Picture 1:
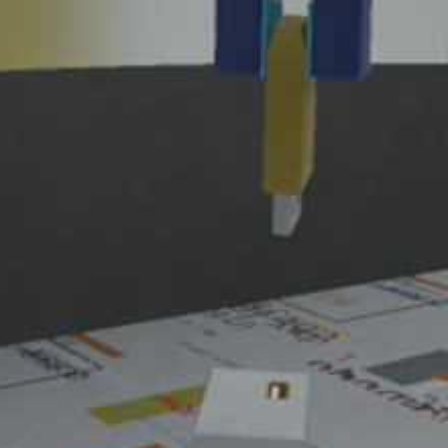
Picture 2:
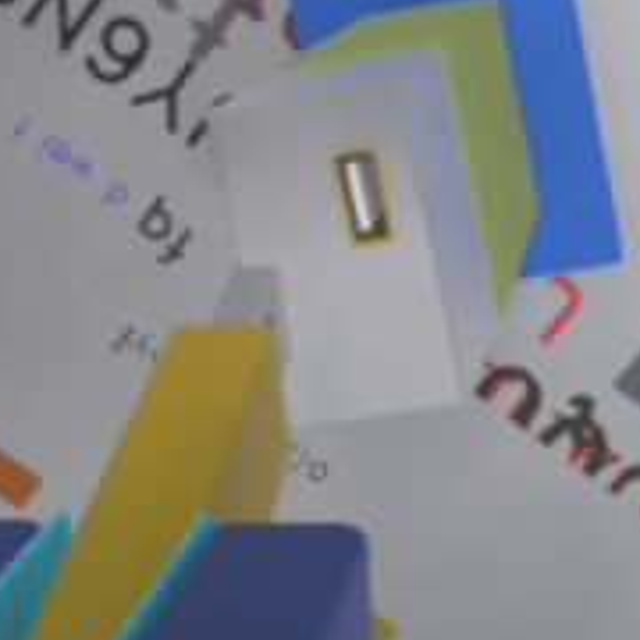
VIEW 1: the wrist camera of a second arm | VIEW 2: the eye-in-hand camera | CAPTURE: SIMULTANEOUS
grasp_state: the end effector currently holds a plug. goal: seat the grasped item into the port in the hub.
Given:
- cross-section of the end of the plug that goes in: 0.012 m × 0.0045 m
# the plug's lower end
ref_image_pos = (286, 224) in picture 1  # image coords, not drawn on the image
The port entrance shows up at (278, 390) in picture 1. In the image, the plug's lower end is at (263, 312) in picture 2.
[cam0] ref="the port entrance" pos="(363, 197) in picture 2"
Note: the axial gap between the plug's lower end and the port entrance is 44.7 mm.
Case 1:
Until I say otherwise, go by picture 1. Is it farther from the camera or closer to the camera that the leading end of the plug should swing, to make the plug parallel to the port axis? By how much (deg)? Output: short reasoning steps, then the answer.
If it were straight, the plug would be seen about 79° from end-on
It's seen about 63° from end-on
Its back end leans 79 - 63 = 16° closer to the camera, so its leading end points farther from the camera
Answer: closer, 16 degrees
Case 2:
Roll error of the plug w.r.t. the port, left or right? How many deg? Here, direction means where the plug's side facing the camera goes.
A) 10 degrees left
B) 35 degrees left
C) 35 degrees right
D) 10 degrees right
A
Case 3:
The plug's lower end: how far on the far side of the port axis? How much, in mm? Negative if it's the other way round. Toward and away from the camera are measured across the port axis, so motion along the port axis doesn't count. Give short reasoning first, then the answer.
Picture 1: leading end at (286, 224), port at (278, 390)
Picture 2: leading end at (263, 312), port at (363, 197)
Let g be the gap along the axis, d the offset away from picture 1's camera, and s the offset to the right in picture 1
s ≈ 0.0 mm
In picture 1 it looks 42.1 mm out along the axis: 0.94 g + 0.34 d = 42.1
In picture 2 it looks -0.2 mm across the axis (right is positive): -0.79 d + 0.61 s = -0.2
Solving: g = 44.7 mm, d = 0.3 mm
Answer: 0.3
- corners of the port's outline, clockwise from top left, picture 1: (269, 381), (288, 382), (287, 399), (267, 397)
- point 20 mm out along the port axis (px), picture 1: (282, 317)
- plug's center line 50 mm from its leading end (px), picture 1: (292, 36)
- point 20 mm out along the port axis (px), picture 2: (325, 241)
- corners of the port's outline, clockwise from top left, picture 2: (335, 156), (371, 150), (391, 237), (355, 243)
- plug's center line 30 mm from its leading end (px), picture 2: (180, 532)
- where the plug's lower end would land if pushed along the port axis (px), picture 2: (363, 196)
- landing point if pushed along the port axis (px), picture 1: (278, 390)
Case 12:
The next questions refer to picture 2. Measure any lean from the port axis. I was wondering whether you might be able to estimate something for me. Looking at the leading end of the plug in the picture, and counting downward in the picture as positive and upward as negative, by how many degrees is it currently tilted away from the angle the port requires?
-16°
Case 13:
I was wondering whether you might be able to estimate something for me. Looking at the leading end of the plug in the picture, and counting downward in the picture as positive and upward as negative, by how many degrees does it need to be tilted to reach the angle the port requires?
+16°
